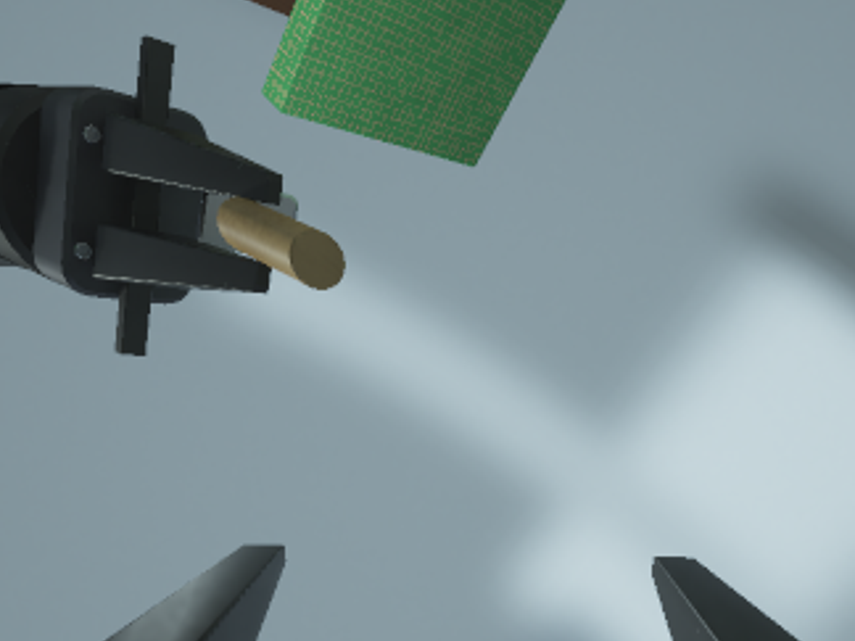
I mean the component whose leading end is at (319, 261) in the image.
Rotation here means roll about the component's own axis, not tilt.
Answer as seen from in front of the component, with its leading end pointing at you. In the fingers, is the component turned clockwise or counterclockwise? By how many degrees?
26° clockwise
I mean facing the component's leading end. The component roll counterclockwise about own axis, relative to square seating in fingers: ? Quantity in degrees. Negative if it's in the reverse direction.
-26
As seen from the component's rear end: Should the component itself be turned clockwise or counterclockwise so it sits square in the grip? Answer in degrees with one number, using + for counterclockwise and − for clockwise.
-26
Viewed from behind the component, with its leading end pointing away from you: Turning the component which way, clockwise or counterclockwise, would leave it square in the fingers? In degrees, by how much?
26° clockwise
